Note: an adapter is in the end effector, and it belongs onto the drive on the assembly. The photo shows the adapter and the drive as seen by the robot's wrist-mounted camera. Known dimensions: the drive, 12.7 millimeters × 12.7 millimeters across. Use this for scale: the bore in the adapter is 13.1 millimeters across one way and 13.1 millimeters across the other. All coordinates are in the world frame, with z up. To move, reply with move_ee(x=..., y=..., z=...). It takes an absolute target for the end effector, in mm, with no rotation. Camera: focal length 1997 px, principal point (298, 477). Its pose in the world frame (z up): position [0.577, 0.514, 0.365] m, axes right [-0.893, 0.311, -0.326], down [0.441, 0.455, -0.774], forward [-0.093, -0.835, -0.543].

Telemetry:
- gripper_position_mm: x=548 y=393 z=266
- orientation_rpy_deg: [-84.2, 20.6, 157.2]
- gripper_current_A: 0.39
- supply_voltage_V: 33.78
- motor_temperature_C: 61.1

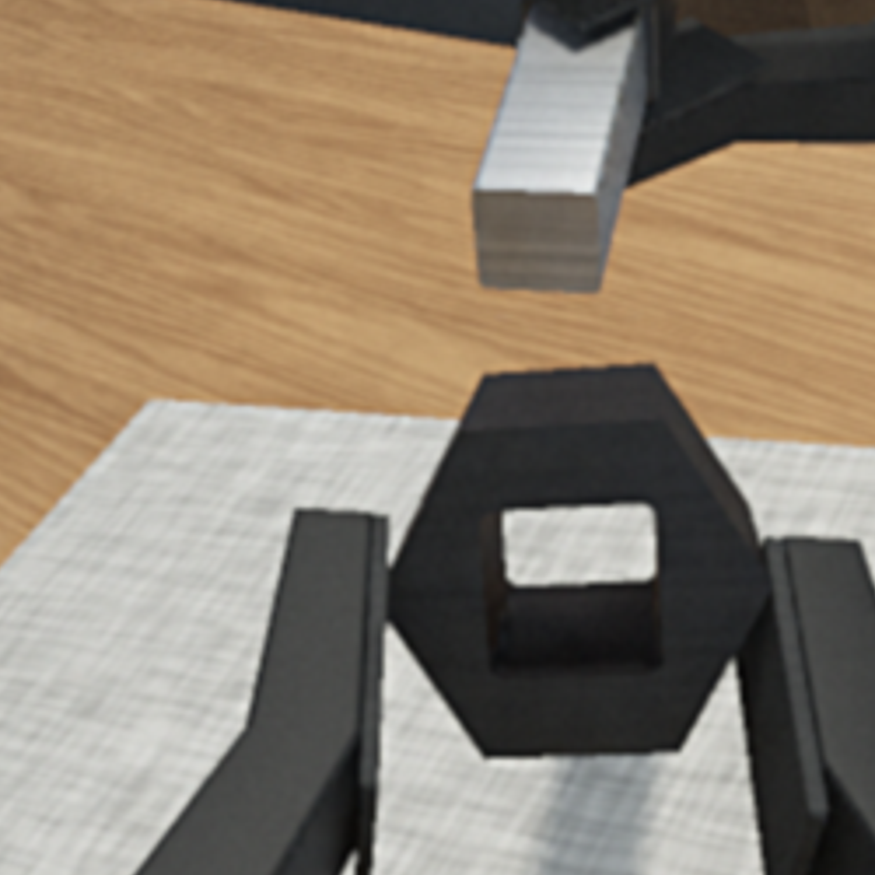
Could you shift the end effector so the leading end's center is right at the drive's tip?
move_ee(x=535, y=361, z=274)
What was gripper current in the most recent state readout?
0.39 A
